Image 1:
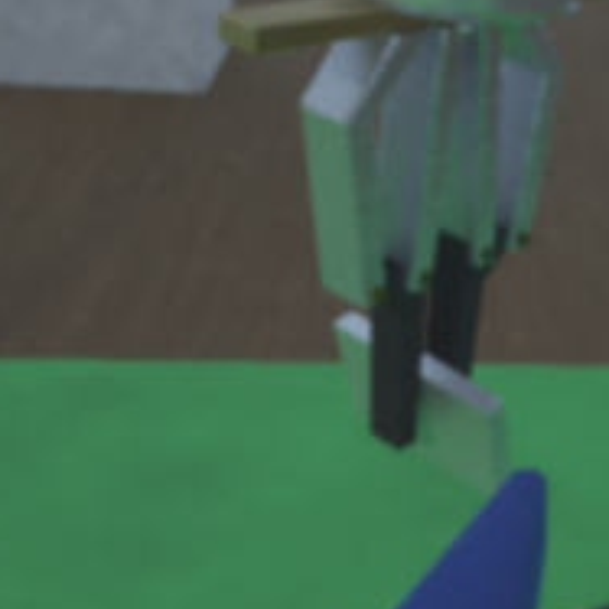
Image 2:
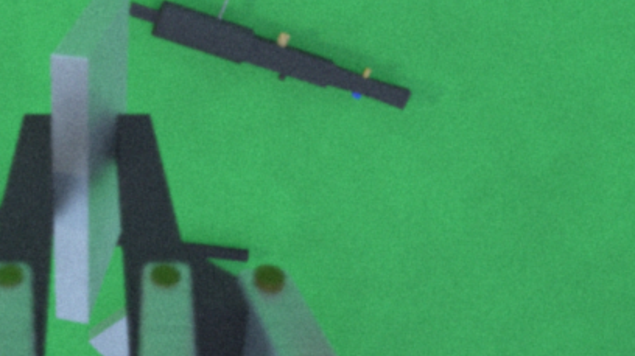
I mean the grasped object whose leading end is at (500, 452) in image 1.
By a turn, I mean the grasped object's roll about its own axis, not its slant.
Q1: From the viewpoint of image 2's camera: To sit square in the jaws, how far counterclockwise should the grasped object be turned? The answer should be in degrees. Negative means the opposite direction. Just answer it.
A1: 15
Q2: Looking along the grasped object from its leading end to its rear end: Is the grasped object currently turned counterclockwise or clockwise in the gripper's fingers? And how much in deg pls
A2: 15 deg counterclockwise
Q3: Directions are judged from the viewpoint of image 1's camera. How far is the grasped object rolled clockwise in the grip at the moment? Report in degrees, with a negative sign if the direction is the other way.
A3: -15
